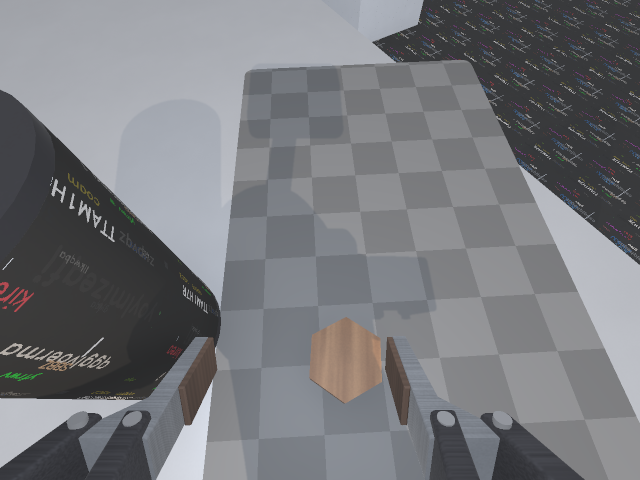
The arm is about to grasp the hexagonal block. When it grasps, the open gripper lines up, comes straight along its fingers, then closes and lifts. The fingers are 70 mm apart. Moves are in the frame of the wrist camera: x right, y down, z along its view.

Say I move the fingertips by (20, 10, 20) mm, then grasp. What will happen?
It's held firmly, and lifts cleanly.

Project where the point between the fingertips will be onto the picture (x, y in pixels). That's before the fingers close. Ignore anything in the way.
(345, 358)

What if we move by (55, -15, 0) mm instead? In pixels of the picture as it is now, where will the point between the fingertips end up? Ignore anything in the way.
(433, 317)

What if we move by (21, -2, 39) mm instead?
(344, 323)
